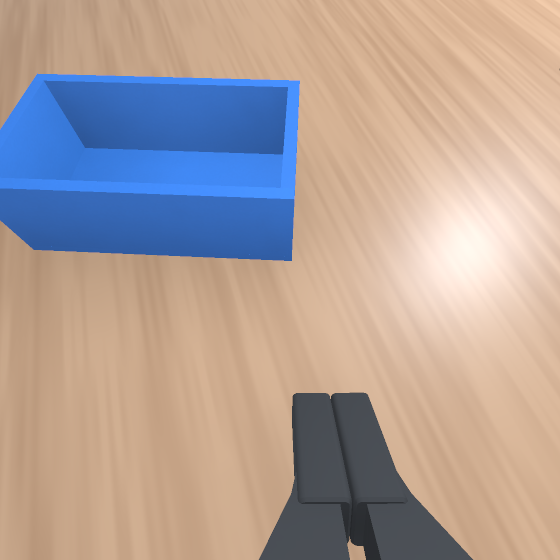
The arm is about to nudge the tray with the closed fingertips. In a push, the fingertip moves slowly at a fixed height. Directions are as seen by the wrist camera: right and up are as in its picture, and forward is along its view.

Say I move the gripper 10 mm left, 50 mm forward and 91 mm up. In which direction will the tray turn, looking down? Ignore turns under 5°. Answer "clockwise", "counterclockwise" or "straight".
counterclockwise

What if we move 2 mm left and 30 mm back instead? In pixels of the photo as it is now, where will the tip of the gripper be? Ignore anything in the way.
(343, 477)
